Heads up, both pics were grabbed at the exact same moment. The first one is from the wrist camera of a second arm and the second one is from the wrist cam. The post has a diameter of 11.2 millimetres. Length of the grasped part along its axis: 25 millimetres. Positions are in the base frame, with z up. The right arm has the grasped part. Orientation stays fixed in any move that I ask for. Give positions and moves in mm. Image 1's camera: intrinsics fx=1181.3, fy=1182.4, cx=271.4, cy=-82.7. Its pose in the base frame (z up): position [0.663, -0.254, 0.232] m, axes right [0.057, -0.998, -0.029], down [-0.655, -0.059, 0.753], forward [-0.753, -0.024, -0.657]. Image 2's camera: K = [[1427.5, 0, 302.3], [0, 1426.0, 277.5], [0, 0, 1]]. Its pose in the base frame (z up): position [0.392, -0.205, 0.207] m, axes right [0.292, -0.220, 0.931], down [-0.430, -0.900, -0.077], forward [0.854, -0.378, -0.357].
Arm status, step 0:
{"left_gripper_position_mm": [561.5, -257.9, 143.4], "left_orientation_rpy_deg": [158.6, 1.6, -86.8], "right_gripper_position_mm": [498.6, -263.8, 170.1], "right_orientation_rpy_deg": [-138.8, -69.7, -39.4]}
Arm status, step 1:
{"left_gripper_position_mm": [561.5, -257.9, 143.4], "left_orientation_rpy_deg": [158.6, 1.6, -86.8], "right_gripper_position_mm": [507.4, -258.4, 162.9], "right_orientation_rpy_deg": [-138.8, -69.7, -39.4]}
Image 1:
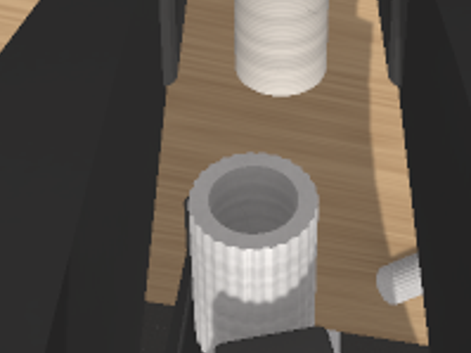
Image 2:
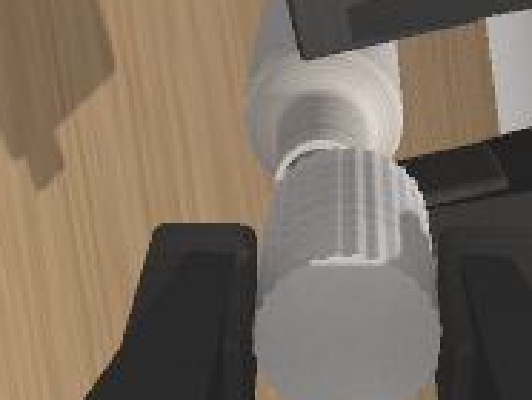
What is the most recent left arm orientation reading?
[158.6, 1.6, -86.8]
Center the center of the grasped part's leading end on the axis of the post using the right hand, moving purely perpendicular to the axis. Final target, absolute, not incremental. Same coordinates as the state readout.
[506.6, -261.8, 159.3]
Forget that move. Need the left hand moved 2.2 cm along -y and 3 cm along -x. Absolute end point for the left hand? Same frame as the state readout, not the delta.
[531.5, -279.9, 143.4]
